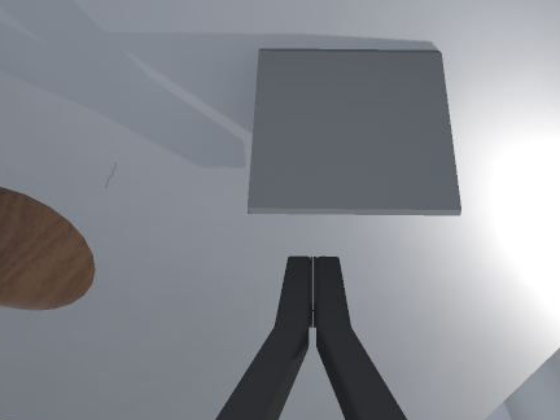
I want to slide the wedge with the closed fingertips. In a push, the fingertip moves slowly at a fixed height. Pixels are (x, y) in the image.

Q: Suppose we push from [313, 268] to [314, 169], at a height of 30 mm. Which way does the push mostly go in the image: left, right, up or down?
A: up

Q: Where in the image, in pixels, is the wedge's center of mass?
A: [349, 130]

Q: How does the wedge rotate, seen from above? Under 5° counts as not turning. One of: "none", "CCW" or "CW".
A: CW
